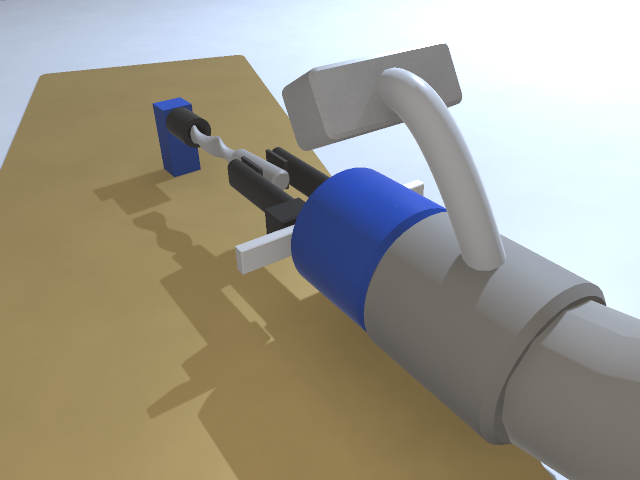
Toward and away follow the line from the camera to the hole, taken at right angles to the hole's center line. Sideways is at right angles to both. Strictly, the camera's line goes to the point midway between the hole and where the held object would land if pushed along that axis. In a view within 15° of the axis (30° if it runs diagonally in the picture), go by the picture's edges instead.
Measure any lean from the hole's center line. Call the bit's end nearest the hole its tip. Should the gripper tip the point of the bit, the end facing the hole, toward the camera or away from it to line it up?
Away from it

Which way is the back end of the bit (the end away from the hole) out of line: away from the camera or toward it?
Away from the camera

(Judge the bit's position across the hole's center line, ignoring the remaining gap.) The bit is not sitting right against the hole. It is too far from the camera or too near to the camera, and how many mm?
Too near to the camera, by 5.1 mm.

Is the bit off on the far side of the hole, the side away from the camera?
No

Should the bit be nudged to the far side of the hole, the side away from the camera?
Yes

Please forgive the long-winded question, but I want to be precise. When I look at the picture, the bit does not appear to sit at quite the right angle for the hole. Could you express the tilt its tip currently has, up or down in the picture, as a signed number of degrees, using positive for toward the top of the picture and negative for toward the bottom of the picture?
-3°
